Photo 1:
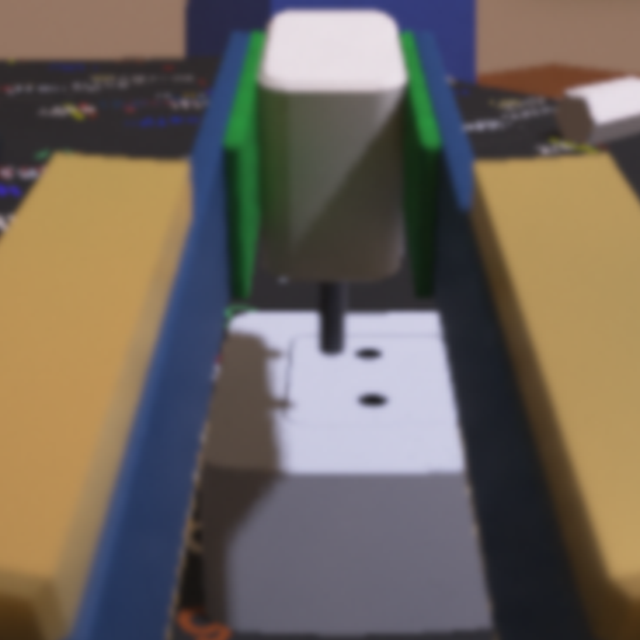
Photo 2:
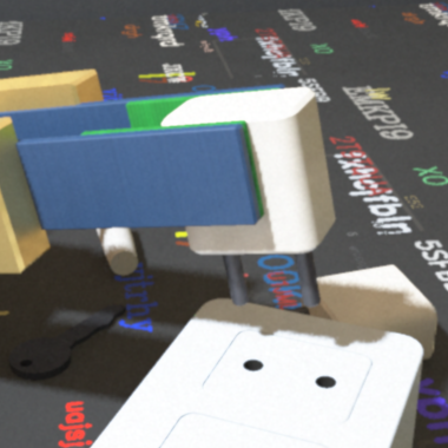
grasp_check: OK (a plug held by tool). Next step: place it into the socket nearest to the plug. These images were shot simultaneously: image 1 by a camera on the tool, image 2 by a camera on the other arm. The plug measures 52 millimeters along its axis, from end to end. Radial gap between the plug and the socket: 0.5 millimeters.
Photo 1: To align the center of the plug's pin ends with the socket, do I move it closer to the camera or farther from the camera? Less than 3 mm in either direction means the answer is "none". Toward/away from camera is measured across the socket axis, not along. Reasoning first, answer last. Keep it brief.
Photo 1: leading end at [331, 317], socket at [370, 375]
Photo 2: leading end at [276, 303], socket at [289, 373]
Let g be the gap along the axis, d the offset away from photo 1's camera, and s the offset to the right in photo 1
s ≈ -6.9 mm
In photo 1 it looks 10.3 mm out along the axis: 0.88 g + 0.47 d + 0.01 s = 10.3
In photo 2 it looks -3.8 mm across the axis (right is positive): 0.95 d - 0.32 s = -3.8
Solving: g = 15.2 mm, d = -6.3 mm
Answer: farther
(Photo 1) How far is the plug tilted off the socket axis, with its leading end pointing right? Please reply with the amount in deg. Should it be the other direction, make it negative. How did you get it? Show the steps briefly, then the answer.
Leading end at [331, 317]
50 mm back along its center line: [331, 52]
If it were straight, that would be at [334, 36]
The difference has a component of 1.5 px left
At about 6.41 px/mm, that's 1.5 / 6.41 = 0.2 mm
Its top leans asin(0.2 / 50) = 0° that way
Answer: 0
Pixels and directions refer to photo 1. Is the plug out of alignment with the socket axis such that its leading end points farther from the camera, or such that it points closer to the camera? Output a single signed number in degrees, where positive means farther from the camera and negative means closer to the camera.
+12
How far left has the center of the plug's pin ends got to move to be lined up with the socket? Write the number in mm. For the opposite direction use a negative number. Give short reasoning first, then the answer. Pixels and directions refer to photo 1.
Leading end at [331, 317], socket at [370, 375]
Gap along the axis ≈ 15.1 mm
Pushed straight in, it lands at [330, 391]
Its miss has a component of 39.6 px left
Scale that way ≈ 5.74 px/mm
Offset = 39.6 / 5.74 = 6.9 mm
Answer: -6.9
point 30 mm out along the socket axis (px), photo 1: [373, 228]
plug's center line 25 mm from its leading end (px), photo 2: [258, 211]
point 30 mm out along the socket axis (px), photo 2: [292, 269]
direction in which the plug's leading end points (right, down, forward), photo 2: [0.19, 0.90, 0.40]
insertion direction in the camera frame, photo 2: [0.00, 0.88, 0.48]
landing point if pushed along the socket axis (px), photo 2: [275, 352]
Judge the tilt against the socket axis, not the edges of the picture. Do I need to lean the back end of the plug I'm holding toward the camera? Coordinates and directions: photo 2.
Yes.
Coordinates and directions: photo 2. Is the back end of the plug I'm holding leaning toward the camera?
No.
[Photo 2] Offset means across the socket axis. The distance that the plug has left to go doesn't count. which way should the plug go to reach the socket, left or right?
right
